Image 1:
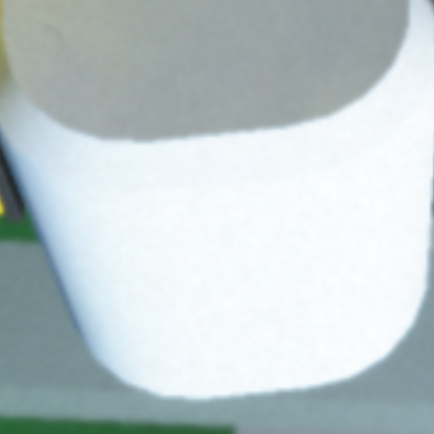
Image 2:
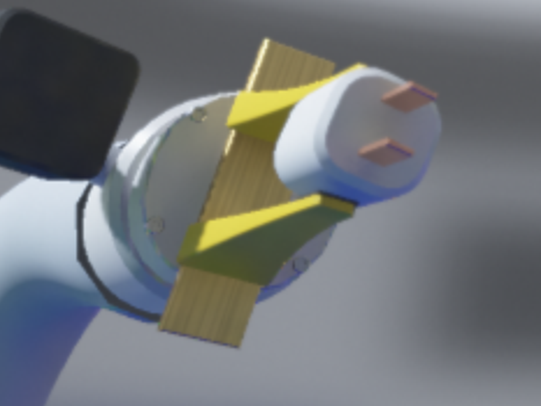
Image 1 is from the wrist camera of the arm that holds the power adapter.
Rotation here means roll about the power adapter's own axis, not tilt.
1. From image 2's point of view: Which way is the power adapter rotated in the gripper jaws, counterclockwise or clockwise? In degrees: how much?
clockwise, 5.9 deg
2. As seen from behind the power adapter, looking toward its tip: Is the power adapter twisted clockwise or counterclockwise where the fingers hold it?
counterclockwise
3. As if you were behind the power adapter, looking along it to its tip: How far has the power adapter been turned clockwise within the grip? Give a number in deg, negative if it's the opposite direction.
-5.9
